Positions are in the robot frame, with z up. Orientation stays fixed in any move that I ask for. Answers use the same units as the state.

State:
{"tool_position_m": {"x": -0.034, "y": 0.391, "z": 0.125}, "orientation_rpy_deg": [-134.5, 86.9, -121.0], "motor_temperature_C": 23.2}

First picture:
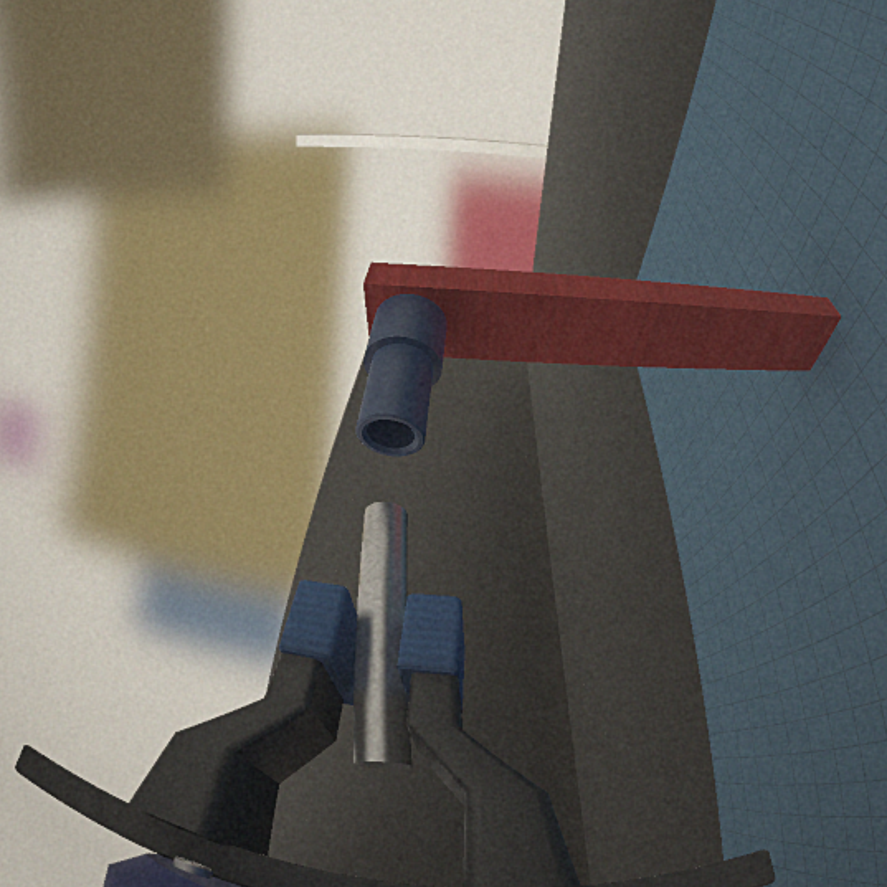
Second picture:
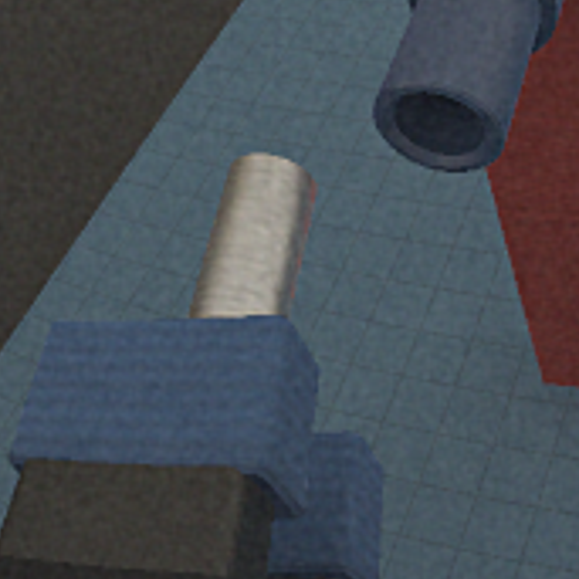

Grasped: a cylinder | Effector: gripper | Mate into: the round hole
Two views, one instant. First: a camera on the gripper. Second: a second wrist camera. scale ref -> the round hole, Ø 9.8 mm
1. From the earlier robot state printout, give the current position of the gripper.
{"x": -0.034, "y": 0.391, "z": 0.125}
